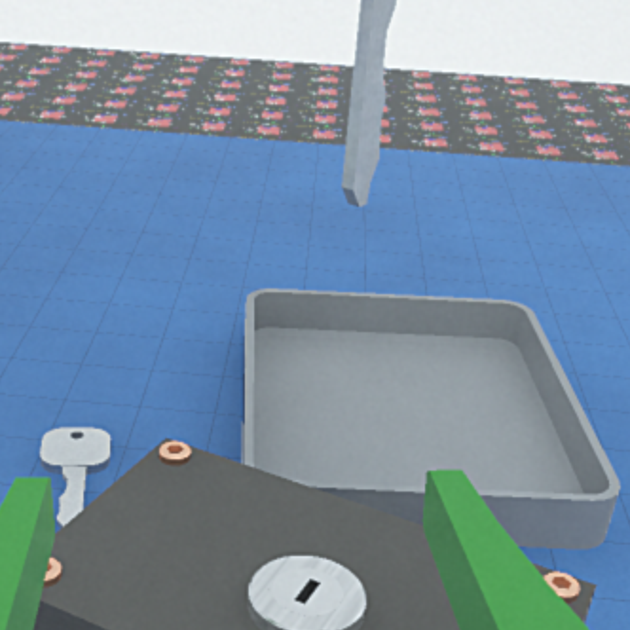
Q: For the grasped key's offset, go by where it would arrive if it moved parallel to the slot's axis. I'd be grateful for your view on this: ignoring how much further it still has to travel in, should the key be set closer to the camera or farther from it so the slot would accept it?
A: closer
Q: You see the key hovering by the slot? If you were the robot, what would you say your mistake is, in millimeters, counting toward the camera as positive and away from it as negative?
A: -2.7 mm
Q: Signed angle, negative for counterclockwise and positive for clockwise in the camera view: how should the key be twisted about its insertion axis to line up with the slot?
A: -8°
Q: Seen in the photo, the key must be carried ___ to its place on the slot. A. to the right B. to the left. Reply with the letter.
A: B
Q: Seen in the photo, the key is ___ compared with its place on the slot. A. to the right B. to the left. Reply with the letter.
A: A
